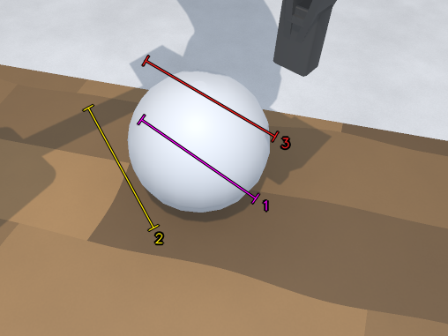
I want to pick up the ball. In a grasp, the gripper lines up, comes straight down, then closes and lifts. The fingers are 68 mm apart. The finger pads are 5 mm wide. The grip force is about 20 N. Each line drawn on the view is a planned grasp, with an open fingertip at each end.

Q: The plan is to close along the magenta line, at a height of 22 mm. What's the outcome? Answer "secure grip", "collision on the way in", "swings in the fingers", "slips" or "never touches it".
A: secure grip
